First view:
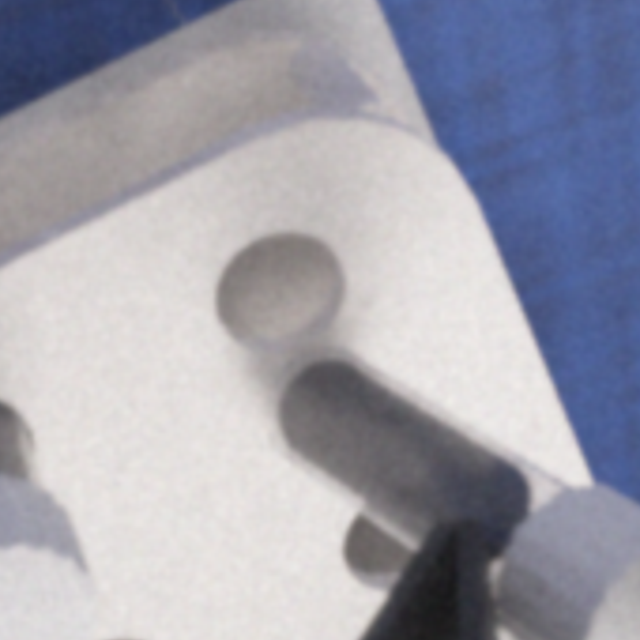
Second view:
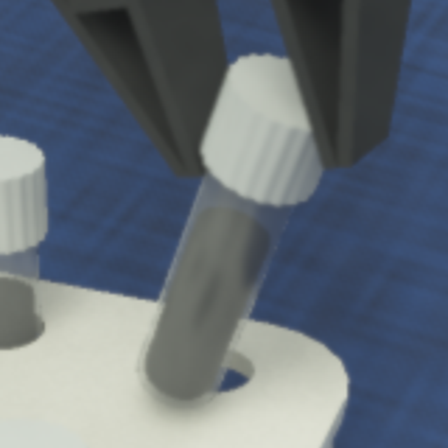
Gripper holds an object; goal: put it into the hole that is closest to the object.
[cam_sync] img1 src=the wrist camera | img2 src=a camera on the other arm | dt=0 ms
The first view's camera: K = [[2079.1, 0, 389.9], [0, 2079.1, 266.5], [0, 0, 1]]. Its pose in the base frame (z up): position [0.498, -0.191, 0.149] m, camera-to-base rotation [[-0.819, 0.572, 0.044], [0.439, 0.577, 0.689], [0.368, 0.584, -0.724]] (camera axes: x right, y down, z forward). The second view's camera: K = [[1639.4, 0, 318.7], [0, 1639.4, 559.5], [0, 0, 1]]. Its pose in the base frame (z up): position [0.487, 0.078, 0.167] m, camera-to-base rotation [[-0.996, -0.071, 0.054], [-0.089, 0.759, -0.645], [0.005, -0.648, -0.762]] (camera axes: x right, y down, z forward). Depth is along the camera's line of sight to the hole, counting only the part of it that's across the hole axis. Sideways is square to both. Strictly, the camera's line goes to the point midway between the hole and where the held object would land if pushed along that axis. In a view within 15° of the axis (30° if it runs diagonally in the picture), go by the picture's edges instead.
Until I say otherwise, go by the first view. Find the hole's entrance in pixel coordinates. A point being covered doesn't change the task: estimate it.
[280, 293]
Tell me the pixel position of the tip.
[312, 401]
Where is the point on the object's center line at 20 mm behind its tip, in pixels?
[457, 496]
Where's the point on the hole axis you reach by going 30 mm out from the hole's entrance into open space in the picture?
[390, 482]
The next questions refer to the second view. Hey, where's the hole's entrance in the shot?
[210, 369]
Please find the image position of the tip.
[175, 381]
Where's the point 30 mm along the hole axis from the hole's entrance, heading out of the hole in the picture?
[215, 150]
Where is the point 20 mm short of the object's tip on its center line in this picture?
[223, 256]
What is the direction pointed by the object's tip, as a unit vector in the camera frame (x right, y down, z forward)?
[-0.34, 0.64, 0.69]
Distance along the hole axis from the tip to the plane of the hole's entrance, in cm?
0.3 cm
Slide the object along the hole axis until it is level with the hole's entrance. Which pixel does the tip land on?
[174, 402]
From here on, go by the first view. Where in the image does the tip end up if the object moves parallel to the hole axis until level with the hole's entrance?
[302, 383]
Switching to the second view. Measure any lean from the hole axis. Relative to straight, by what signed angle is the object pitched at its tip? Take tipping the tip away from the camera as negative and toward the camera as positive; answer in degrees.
-9°
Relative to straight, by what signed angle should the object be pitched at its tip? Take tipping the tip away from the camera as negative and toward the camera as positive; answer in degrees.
+9°
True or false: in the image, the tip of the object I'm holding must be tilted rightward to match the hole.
True
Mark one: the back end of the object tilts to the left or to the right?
right
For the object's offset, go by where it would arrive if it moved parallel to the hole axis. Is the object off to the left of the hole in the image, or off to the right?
It's off to the left.
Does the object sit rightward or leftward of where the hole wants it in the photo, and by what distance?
Leftward, 4 mm
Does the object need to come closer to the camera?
No.
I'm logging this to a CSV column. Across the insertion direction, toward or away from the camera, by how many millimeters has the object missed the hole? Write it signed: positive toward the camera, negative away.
8
